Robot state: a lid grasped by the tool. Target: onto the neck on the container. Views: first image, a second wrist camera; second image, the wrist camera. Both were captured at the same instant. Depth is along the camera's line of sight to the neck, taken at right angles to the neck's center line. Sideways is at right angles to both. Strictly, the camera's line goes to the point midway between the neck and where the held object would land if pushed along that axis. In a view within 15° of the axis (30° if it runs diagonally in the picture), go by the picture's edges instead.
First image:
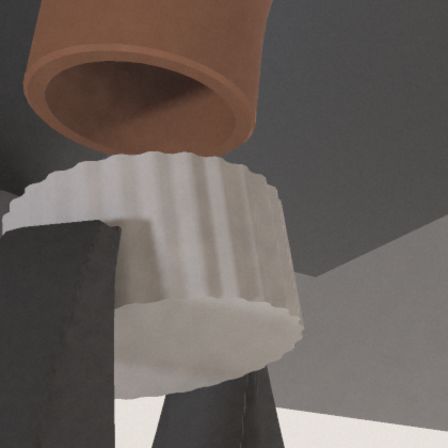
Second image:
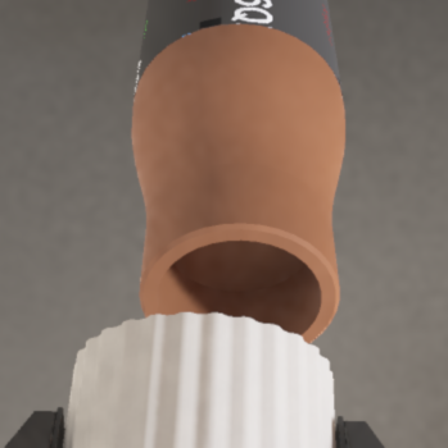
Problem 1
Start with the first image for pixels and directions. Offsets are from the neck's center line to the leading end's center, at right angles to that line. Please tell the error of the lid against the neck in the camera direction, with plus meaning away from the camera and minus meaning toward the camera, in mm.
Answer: +4 mm

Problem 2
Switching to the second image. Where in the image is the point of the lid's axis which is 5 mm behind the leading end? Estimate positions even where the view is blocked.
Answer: (201, 410)

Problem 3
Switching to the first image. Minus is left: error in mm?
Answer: 3 mm

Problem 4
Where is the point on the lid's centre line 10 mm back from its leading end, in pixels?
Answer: (156, 291)

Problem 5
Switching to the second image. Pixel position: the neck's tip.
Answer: (239, 300)

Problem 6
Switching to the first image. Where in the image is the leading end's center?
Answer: (149, 223)

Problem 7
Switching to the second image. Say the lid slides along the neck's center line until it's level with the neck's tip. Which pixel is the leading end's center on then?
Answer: (205, 300)

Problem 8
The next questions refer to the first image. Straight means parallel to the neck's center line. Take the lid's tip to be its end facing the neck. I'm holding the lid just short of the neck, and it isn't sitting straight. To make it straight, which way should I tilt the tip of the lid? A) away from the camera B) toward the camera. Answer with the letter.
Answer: B

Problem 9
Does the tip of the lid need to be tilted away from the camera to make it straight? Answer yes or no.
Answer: no

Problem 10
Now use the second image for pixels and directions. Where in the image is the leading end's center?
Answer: (203, 376)

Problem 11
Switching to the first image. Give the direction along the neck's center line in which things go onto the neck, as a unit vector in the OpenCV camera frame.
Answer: [0.00, -0.92, 0.40]

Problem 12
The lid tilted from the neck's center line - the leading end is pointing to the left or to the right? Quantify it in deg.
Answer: 12° left

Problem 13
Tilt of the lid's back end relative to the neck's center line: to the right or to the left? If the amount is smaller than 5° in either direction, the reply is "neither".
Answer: right

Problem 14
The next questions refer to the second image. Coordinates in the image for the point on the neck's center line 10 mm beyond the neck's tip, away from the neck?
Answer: (239, 353)

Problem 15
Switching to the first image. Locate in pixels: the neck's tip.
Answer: (143, 113)

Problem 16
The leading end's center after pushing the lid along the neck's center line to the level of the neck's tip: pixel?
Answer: (162, 131)

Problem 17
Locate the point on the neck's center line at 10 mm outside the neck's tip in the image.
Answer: (132, 179)

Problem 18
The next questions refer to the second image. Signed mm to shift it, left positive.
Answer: -5 mm
